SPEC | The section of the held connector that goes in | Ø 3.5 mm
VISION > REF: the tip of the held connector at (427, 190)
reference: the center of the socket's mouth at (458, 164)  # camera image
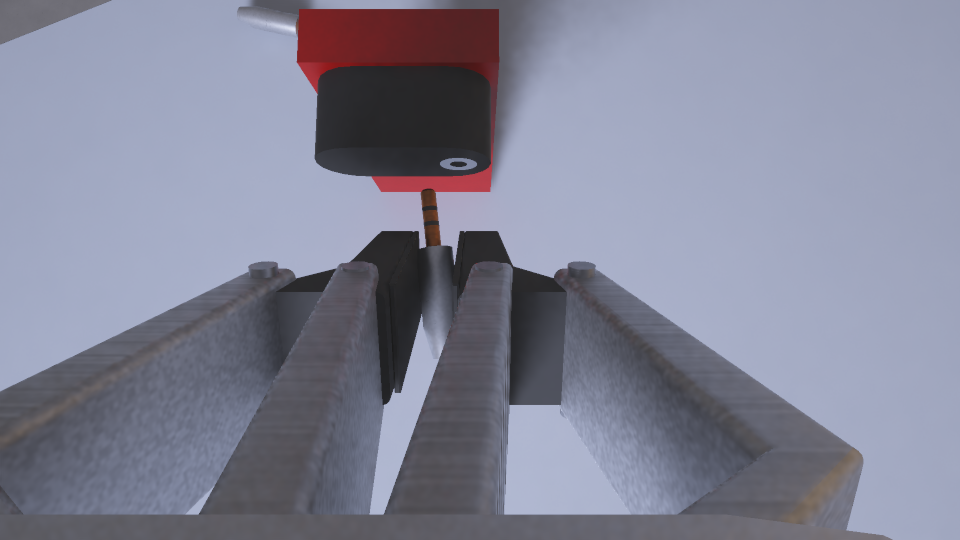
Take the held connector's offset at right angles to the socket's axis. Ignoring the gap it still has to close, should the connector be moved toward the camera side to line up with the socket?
Yes
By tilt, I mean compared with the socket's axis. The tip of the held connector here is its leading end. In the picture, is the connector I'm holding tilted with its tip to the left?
Yes
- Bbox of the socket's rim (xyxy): [449, 161, 467, 166]
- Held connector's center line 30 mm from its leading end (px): (441, 319)
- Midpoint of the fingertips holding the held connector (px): (440, 273)
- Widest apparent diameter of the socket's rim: 17 px
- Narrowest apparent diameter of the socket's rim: 6 px
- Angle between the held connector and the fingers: 64.7 degrees
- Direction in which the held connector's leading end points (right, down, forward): [-0.11, -0.98, 0.13]
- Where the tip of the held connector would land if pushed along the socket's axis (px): (428, 169)
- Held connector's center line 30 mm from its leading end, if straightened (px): (426, 320)
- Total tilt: 6.6 degrees
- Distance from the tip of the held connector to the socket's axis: 8.1 mm
